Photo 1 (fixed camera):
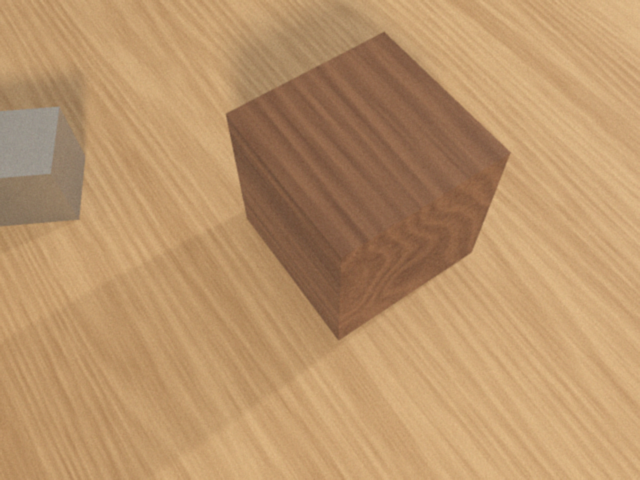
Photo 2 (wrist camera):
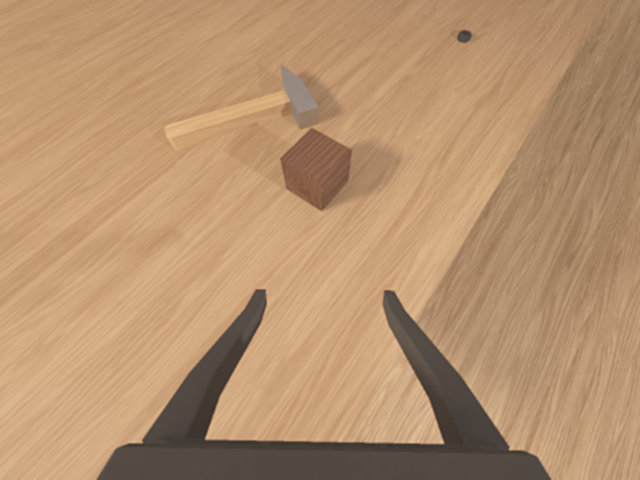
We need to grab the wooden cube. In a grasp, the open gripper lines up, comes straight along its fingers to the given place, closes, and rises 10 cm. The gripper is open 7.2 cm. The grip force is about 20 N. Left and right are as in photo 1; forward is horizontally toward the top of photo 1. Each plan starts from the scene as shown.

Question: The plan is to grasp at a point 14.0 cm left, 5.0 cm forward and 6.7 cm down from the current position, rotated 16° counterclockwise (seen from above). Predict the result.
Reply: It slips out of the fingers as they lift.

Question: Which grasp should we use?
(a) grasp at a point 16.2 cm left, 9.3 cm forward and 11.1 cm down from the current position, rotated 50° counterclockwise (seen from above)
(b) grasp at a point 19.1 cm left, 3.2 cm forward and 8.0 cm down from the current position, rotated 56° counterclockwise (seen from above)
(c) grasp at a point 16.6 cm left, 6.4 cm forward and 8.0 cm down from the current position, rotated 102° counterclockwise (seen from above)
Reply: (b)

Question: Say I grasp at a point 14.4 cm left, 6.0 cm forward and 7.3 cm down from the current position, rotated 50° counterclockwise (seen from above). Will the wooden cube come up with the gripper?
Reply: Yes

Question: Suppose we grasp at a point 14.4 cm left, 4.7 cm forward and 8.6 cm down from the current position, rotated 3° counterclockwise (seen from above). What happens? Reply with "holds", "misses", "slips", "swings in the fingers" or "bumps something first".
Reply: slips

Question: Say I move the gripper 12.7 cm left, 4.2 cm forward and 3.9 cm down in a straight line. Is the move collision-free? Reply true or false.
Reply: true

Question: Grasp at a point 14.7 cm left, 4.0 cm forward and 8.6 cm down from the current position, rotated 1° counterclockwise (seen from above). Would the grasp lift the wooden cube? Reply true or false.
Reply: false

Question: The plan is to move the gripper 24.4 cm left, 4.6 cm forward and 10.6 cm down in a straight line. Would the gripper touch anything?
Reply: Yes.

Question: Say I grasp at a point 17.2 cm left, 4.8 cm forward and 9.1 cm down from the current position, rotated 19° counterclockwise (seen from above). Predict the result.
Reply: A finger hits the wooden cube on the way in.

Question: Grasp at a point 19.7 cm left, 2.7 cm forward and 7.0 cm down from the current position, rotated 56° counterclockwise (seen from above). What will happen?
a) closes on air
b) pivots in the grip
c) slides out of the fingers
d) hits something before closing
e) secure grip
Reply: e

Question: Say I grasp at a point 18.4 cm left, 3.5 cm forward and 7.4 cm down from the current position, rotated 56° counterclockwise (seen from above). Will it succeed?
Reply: Yes
